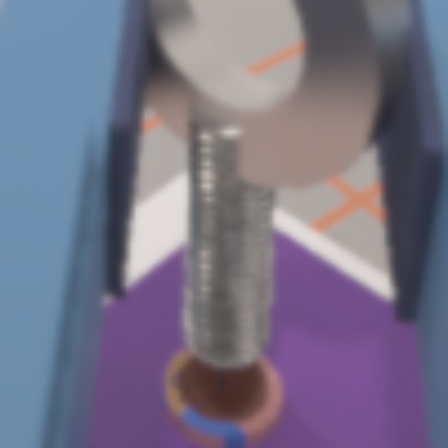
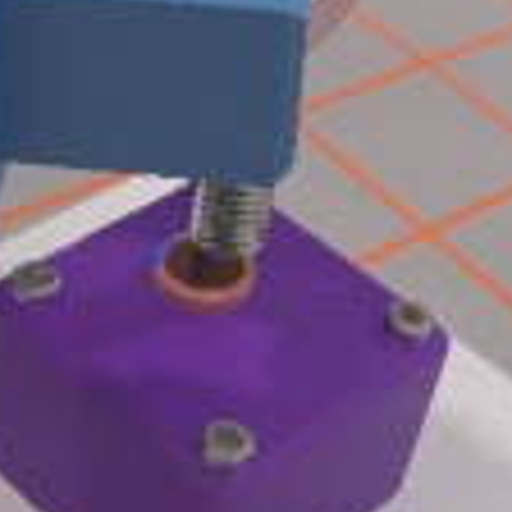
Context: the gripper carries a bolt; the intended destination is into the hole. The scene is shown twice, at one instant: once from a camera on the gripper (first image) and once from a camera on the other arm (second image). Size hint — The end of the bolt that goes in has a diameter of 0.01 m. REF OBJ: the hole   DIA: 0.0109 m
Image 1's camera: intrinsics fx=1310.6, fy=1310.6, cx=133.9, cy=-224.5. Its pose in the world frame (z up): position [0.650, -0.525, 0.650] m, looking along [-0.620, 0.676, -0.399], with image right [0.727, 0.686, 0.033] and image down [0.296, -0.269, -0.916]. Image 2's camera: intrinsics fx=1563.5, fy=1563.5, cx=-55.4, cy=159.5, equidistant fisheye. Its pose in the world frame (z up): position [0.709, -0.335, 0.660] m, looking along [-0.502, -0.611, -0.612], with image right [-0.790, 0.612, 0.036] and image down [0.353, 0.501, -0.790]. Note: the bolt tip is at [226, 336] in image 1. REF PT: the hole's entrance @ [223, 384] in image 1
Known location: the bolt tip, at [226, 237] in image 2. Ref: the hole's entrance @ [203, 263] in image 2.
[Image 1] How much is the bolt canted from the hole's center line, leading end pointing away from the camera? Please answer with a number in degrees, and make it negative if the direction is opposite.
0

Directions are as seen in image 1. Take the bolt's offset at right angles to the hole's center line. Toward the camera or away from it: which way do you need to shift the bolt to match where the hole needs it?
Toward

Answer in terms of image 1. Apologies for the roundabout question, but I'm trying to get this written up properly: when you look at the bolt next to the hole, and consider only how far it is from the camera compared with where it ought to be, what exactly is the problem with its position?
It's too far from the camera

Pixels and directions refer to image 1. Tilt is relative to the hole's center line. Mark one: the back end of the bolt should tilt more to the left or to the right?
right

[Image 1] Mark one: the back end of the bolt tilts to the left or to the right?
left
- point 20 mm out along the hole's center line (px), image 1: [234, 252]
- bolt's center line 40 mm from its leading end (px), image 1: [235, 51]
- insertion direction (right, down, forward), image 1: [-0.03, 0.92, 0.40]
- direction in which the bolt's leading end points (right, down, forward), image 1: [0.00, 0.92, 0.39]
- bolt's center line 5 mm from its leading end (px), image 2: [232, 206]
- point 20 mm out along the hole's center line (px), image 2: [225, 144]
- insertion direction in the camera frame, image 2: [-0.04, 0.79, 0.61]
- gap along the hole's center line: 5.2 mm
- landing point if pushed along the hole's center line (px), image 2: [220, 266]
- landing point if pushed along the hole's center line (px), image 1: [223, 368]
